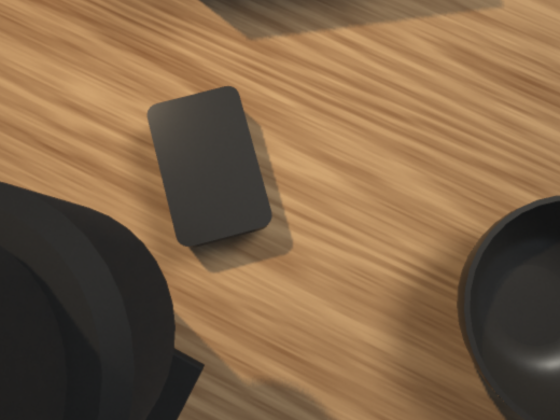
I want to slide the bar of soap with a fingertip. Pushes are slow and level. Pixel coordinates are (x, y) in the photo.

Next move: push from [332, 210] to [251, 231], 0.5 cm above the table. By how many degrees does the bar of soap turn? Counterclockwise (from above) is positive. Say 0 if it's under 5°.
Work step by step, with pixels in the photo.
In the photo, it goes mostly left.
The center of mass is at [210, 168].
The push's line passes below the center of mass.
Pushing left, below the center of mass, turns it clockwise.
Answer: -18
